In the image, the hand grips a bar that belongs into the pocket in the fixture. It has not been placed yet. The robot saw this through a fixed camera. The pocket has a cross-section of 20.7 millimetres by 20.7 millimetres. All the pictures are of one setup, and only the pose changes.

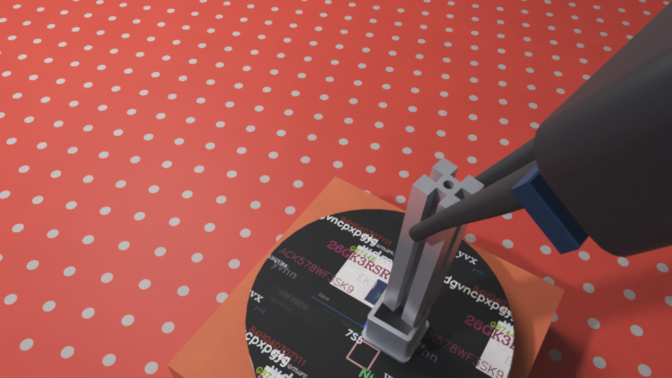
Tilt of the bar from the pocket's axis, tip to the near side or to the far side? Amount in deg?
3° to the far side
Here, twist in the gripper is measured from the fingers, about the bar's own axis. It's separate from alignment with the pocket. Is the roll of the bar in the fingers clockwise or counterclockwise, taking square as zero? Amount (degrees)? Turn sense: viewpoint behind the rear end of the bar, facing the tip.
0°

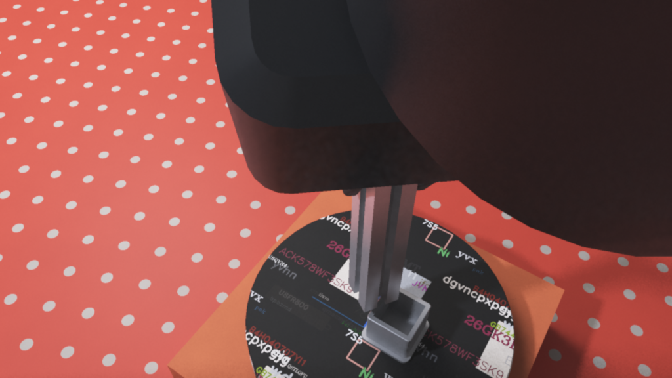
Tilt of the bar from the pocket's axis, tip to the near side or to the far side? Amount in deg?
2° to the near side
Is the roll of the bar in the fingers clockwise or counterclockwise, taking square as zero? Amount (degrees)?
16° counterclockwise

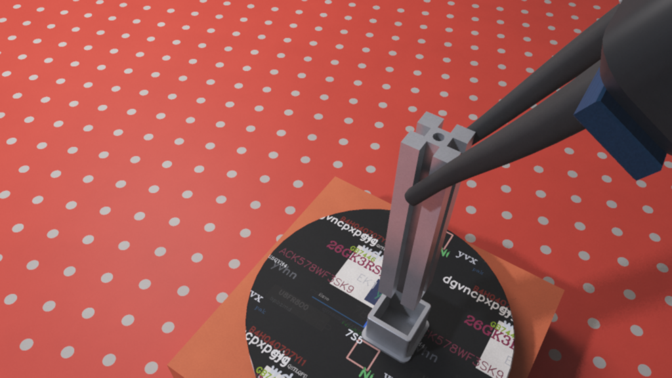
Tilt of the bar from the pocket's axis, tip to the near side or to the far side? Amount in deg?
0°
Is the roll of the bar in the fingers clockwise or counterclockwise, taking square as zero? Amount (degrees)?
0°

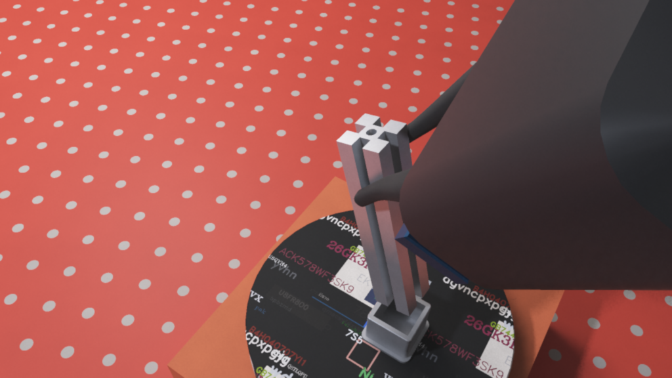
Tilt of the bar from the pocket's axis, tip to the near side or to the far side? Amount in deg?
5° to the near side
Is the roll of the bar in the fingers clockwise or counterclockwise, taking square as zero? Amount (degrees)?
1° counterclockwise

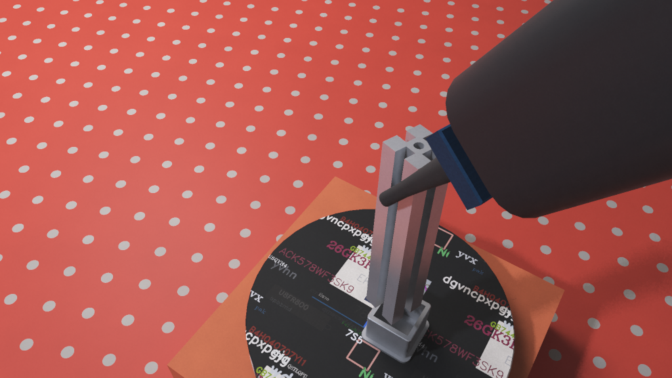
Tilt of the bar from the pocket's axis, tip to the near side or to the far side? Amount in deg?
6° to the near side
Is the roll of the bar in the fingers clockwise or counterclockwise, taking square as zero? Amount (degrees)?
0°

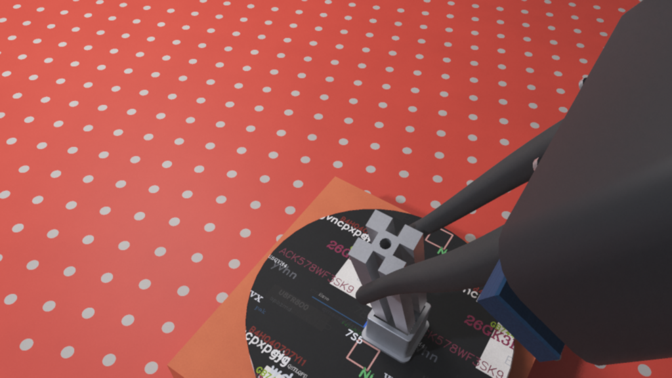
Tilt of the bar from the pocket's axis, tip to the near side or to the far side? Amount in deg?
18° to the far side
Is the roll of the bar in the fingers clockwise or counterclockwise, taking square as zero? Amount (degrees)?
0°

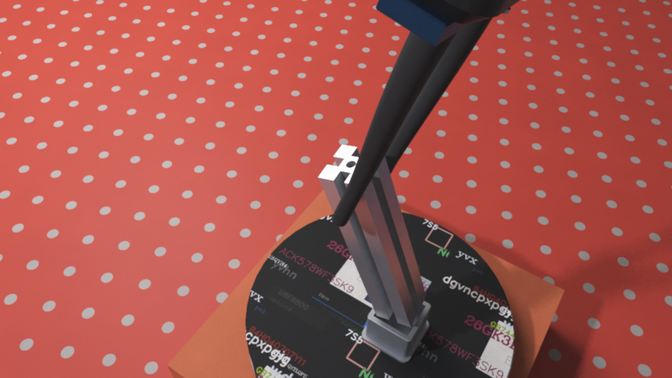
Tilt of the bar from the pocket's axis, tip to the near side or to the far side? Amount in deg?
1° to the near side
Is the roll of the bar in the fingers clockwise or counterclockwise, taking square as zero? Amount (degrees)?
3° clockwise

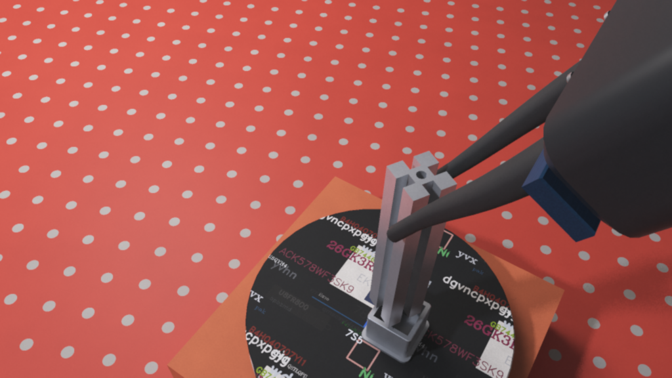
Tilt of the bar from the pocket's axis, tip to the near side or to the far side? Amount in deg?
0°
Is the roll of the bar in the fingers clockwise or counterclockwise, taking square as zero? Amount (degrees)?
30° clockwise
